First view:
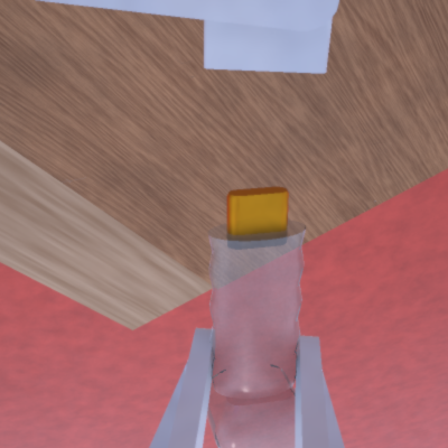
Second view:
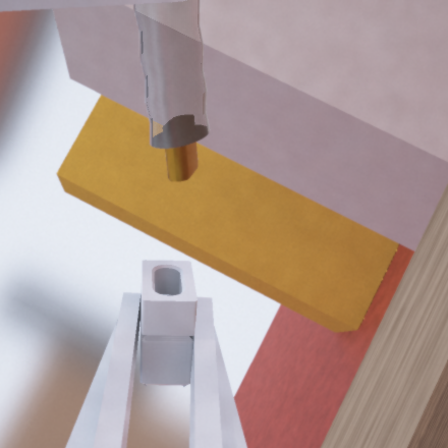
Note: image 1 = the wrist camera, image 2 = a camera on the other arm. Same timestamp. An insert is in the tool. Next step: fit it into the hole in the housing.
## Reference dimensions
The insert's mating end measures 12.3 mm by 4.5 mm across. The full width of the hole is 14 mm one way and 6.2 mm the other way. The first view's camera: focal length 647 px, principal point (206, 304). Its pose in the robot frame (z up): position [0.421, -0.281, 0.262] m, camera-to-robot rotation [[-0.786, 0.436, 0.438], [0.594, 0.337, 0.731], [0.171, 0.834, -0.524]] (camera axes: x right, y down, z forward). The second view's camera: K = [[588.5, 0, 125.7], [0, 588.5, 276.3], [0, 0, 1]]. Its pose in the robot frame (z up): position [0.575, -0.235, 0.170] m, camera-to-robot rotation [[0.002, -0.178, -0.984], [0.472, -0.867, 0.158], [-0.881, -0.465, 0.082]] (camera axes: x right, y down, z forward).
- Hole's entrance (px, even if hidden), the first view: (265, 60)
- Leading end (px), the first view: (258, 191)
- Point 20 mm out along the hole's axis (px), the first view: (258, 171)
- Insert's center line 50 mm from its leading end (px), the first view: (254, 402)
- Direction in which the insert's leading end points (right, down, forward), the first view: [-0.02, -0.89, -0.46]
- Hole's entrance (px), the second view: (168, 279)
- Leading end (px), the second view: (183, 173)
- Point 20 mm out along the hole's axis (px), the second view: (172, 196)
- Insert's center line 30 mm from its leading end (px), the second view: (168, 18)
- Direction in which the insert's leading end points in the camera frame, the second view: [0.14, 0.90, 0.42]
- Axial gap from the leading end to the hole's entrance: 25.2 mm
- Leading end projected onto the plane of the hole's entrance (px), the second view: (177, 279)
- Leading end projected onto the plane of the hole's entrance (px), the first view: (266, 57)
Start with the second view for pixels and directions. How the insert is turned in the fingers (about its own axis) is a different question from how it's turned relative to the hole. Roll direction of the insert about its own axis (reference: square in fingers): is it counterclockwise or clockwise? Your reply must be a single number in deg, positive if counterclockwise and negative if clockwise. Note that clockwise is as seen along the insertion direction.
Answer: -17
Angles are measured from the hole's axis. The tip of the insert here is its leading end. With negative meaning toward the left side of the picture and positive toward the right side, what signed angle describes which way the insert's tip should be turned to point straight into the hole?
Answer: -9°
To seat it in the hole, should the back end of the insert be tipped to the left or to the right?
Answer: right
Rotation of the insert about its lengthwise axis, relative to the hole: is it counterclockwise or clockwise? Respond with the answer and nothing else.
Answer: Clockwise
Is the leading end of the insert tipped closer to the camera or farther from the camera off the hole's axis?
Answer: Closer
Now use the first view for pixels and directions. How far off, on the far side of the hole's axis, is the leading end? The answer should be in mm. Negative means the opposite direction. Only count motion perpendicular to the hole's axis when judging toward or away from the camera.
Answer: 2.2
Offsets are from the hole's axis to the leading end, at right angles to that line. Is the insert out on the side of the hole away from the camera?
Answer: Yes
